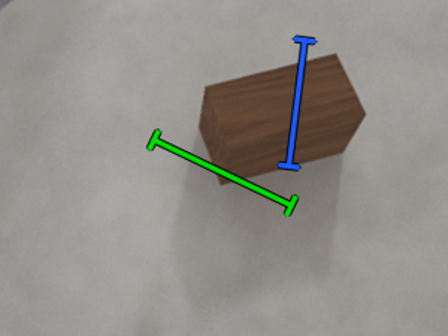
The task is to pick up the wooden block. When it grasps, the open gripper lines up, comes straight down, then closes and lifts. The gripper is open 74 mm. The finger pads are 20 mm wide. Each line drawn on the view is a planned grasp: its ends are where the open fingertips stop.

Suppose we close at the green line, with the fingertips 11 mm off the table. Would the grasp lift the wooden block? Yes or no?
No
